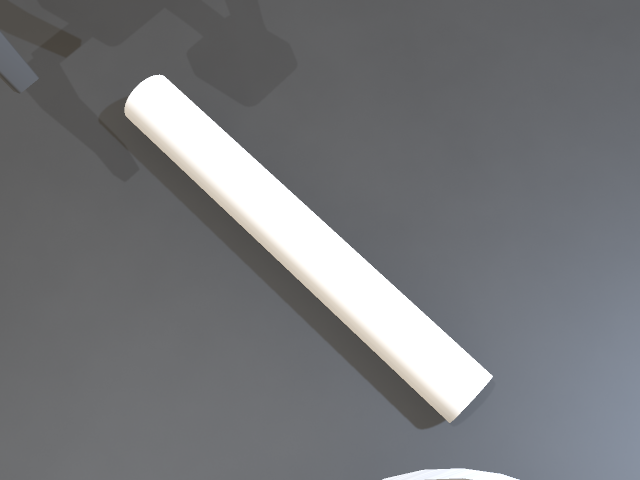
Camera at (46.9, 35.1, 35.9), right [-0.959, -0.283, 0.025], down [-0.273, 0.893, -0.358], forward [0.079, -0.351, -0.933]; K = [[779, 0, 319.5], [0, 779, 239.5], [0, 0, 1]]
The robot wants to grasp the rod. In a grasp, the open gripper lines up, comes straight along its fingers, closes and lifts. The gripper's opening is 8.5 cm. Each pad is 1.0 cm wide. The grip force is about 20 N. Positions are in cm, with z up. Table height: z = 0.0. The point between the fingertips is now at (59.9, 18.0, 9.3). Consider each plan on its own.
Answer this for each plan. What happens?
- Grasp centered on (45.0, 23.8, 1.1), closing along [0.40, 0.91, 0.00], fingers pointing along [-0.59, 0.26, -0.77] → It's held firmly, and lifts cleanly.
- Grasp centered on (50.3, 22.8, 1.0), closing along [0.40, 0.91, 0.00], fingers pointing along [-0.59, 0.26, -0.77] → It's held firmly, and lifts cleanly.
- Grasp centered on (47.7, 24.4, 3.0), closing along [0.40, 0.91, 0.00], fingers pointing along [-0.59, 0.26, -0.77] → It slips out as the fingers close.
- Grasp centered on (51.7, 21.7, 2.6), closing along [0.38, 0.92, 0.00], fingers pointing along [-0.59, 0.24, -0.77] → It slips out of the fingers as they lift.
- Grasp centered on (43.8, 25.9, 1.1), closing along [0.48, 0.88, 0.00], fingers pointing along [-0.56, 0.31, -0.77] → It's held firmly, and lifts cleanly.
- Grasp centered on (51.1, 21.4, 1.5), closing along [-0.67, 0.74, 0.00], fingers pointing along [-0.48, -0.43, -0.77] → A finger hits the rod on the way in.
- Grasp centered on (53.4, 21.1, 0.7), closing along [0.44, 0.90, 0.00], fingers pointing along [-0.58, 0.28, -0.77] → It's held firmly, and lifts cleanly.
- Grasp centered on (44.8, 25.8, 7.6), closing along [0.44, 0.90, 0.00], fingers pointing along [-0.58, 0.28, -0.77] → The fingers miss it, and close on air.
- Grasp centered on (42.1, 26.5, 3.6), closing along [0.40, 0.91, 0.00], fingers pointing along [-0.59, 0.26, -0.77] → The fingers miss it, and close on air.
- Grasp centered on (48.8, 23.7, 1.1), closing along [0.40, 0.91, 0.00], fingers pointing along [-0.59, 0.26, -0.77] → It's held firmly, and lifts cleanly.
